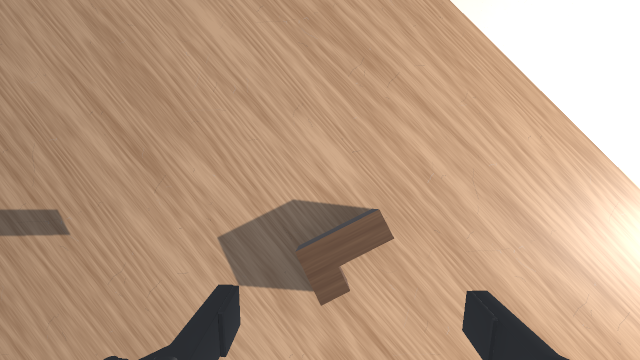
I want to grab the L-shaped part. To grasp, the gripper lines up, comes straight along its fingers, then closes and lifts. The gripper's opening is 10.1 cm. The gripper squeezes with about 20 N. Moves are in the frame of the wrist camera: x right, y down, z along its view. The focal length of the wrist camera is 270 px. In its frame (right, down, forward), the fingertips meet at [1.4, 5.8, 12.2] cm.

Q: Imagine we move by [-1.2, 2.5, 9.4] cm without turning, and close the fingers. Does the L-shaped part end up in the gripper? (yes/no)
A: no

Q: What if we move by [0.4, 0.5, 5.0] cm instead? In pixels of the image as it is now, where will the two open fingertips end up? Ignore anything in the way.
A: [269, 276] and [428, 280]

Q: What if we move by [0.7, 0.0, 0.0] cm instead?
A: [256, 304] and [480, 310]
